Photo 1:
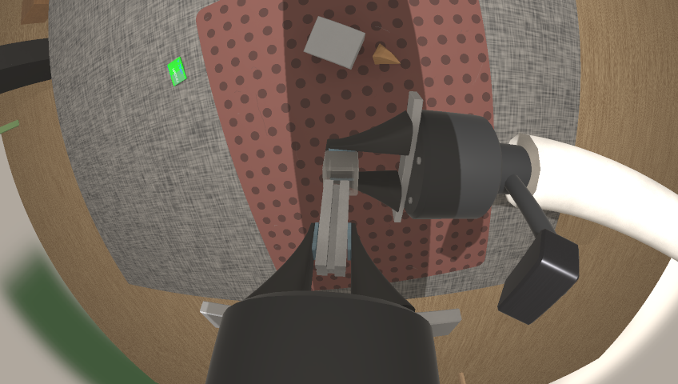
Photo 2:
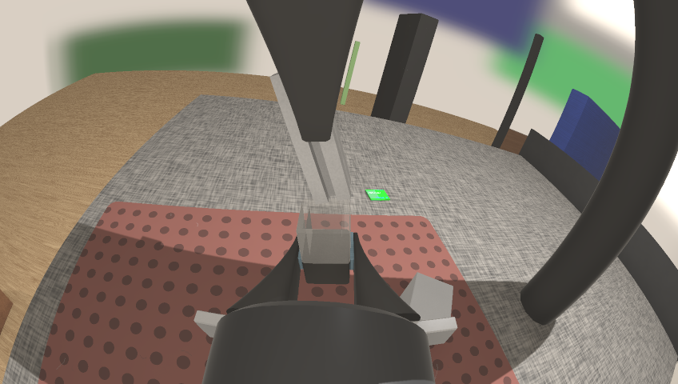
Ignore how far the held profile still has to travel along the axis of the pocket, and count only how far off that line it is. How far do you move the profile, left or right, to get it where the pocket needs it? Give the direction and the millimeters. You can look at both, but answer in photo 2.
4.6 mm left

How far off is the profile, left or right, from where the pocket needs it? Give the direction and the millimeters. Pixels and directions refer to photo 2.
4.6 mm right

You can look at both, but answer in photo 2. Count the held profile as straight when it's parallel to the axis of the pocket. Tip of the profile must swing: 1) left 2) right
1

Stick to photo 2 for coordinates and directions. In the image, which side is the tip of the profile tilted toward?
Right

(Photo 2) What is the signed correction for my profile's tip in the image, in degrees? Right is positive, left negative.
-12.9°

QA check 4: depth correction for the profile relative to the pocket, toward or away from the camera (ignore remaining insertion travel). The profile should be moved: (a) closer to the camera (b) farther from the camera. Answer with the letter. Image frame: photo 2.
a
